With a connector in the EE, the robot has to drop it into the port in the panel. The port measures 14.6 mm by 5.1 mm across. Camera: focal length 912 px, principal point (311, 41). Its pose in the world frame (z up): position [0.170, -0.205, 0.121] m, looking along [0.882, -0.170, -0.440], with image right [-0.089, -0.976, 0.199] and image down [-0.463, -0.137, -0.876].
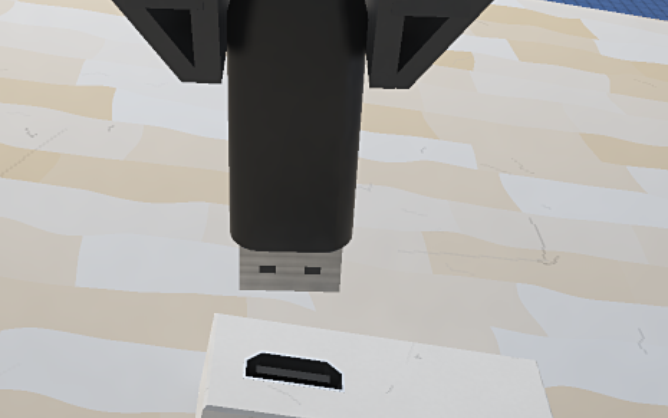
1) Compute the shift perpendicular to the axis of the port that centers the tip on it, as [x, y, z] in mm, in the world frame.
[-0.9, -3.8, 0.0]
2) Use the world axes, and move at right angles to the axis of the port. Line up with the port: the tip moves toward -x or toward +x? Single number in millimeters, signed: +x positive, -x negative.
-0.9
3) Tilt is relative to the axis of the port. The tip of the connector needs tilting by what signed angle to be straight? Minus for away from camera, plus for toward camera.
+5.4°
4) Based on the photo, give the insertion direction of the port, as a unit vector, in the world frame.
[0.00, 0.00, -1.00]
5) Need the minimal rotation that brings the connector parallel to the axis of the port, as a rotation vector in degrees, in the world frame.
[10, 3, 0]
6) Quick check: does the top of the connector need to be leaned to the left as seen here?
No.
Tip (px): (289, 280)
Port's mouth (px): (294, 370)
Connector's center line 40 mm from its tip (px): (296, 37)
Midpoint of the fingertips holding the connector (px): (296, 49)
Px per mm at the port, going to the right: 6.7
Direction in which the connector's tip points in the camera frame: [-0.03, 0.86, 0.51]
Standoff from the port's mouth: 16.4 mm
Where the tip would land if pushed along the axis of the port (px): (269, 363)
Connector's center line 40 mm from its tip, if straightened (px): (351, 32)
